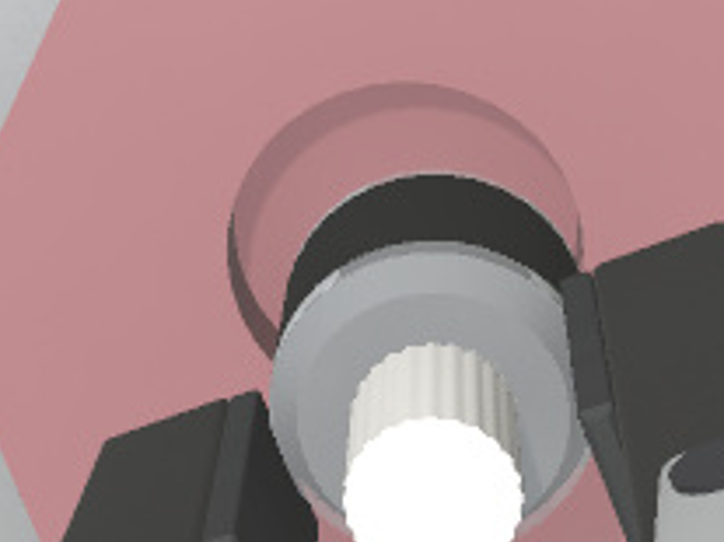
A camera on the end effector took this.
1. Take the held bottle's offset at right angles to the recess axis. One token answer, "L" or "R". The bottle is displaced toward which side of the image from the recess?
R
